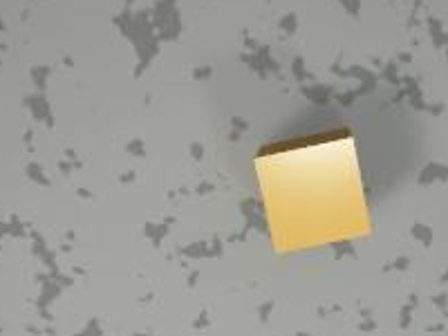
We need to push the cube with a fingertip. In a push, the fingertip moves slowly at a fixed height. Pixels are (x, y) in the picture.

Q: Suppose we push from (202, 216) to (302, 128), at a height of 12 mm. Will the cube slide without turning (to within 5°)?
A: No
